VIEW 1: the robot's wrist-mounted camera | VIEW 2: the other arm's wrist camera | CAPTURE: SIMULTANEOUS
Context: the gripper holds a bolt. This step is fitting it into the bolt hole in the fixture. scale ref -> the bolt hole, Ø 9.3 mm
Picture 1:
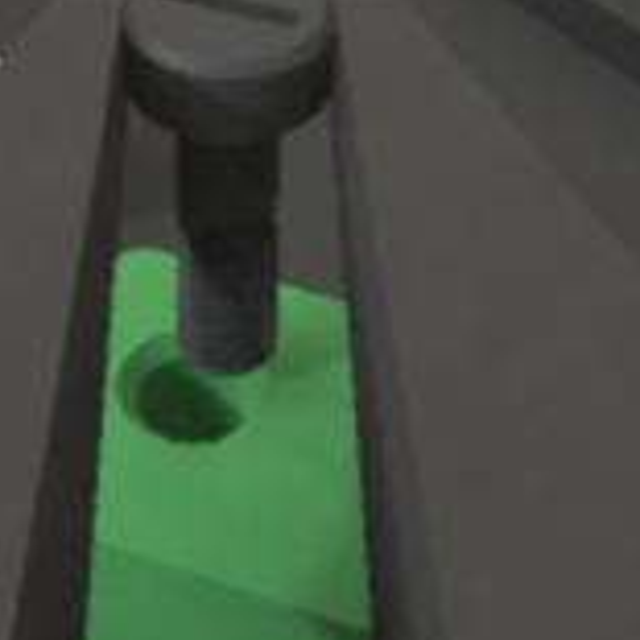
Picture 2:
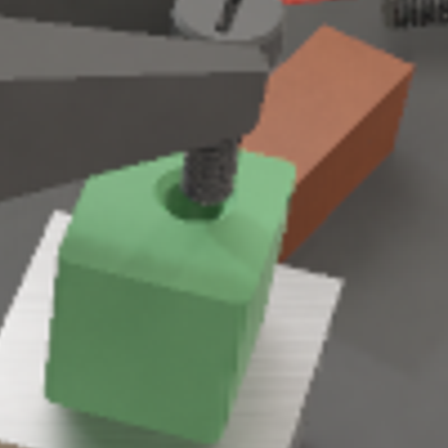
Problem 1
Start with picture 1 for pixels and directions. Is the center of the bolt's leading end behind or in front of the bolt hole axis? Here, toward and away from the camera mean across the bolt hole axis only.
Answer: Behind
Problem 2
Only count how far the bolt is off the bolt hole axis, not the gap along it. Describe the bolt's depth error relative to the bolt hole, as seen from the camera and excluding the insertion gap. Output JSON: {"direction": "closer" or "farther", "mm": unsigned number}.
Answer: {"direction": "farther", "mm": 0.9}
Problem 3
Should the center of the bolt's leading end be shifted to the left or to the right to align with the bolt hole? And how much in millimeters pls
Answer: 2.6 mm left
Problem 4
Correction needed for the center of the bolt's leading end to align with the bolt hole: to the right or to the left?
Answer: Left
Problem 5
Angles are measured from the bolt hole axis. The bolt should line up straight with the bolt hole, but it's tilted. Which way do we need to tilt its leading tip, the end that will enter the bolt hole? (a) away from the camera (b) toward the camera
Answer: b
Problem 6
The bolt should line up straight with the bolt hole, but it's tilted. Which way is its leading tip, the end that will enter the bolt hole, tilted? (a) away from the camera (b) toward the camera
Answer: a
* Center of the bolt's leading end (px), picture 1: (227, 341)
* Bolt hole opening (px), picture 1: (194, 383)
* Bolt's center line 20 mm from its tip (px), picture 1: (228, 132)
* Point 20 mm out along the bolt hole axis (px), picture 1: (192, 171)
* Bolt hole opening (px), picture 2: (195, 194)
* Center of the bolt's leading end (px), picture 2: (206, 188)
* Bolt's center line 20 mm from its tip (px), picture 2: (221, 76)
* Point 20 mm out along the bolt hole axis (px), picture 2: (214, 83)
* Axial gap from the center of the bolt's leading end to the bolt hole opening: 3.3 mm
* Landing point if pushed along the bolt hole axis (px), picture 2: (203, 205)
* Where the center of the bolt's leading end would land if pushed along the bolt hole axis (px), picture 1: (227, 375)
